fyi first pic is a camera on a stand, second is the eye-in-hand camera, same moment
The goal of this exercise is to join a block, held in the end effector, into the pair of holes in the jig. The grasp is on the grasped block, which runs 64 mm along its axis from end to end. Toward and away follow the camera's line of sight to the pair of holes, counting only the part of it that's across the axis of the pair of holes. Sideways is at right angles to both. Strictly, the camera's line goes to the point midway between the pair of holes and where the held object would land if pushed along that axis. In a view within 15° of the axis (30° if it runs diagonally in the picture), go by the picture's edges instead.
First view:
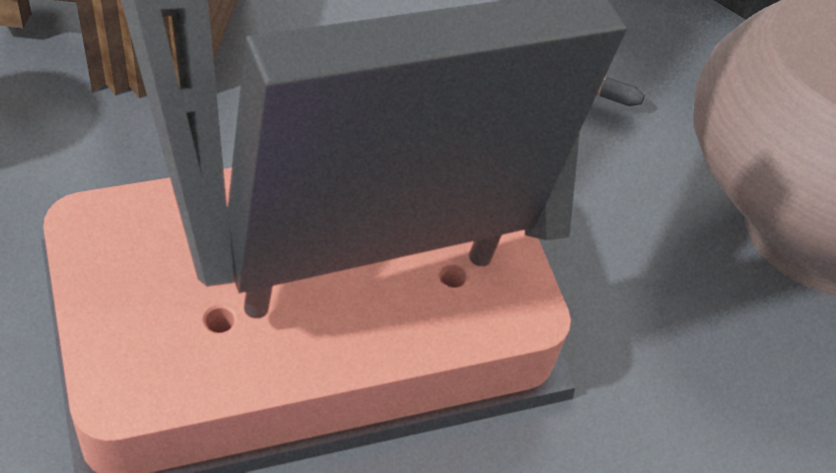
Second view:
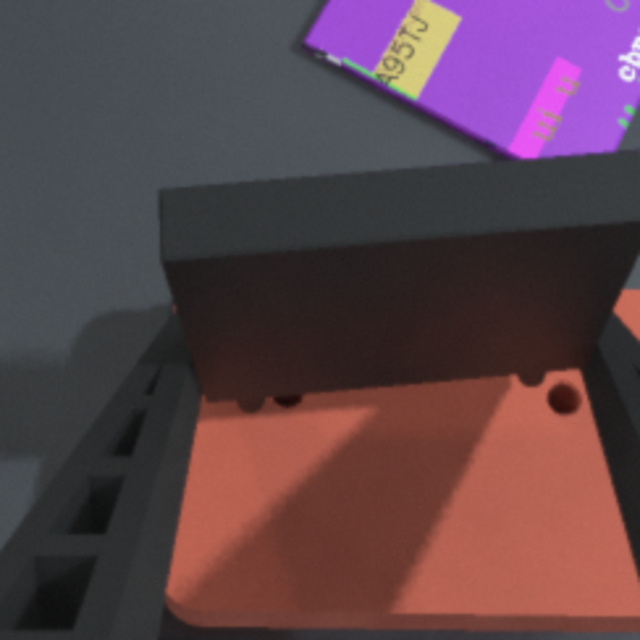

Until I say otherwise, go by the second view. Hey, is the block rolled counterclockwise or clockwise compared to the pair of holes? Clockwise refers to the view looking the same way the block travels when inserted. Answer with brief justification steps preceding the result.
Across its leading end, its midline runs from x=237, y=401 to x=544, y=374
Matched to the pair of holes, that would run from x=237, y=387 to x=545, y=387
So it's rolled about 5° counterclockwise
Answer: counterclockwise
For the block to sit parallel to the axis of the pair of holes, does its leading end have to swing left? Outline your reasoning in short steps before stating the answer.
Leading end at x=391, y=387
50 mm back along its center line: x=402, y=253
If it were straight, that would be at x=438, y=256
The difference has a component of 34.4 px left
At about 8.34 px/mm, that's 34.4 / 8.34 = 4.1 mm
Its back end leans asin(4.1 / 50) = 5° that way, so its leading end points right
Answer: yes
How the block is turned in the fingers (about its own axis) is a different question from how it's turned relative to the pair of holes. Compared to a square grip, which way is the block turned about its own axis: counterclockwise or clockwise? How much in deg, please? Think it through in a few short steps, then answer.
Across its leading end, its midline runs from x=237, y=401 to x=544, y=374
Square in the fingers, that would run from x=237, y=387 to x=545, y=387
So it's rolled about 5° counterclockwise
Answer: 5° counterclockwise
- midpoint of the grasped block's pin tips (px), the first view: x=371, y=283
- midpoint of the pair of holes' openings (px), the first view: x=339, y=296
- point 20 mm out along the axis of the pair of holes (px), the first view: x=346, y=233
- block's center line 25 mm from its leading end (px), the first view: x=396, y=199
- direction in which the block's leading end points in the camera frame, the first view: [-0.19, 0.58, 0.79]
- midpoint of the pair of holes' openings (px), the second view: x=426, y=394
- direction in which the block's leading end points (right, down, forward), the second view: [0.00, 0.47, 0.88]
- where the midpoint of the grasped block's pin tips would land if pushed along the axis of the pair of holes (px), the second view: x=389, y=392
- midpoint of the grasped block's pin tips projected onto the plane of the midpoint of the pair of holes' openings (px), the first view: x=370, y=290
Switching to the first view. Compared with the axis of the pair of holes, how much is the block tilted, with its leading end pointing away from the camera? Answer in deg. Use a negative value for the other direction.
-2
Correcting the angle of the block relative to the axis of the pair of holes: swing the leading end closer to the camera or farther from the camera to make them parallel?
farther
